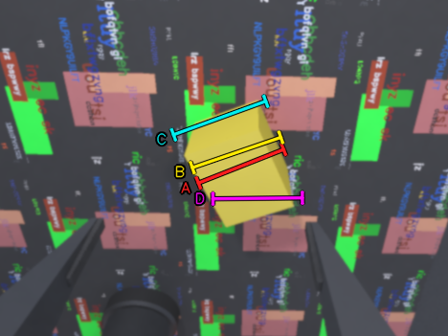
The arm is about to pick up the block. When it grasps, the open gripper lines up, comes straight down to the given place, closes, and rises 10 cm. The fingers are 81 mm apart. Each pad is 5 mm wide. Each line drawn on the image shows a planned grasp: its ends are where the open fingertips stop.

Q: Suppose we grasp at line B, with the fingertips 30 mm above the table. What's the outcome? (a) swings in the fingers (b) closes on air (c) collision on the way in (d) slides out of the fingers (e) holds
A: e
